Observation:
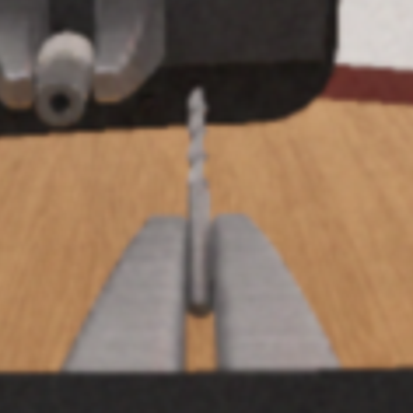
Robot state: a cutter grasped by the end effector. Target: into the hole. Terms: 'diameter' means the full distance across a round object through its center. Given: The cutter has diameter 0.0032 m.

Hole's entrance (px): [59, 103]
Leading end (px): [197, 97]
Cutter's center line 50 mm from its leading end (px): [199, 278]
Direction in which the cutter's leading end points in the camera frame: [0.00, -0.62, 0.78]
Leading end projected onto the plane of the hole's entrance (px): [195, 90]

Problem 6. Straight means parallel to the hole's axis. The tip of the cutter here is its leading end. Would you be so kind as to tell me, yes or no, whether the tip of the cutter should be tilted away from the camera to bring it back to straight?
Yes

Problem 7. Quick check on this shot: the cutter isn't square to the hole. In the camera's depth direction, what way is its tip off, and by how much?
Toward the camera, 8°

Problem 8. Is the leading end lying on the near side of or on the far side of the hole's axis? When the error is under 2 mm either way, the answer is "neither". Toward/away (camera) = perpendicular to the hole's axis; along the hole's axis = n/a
neither

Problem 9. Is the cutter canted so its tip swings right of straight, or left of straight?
Right
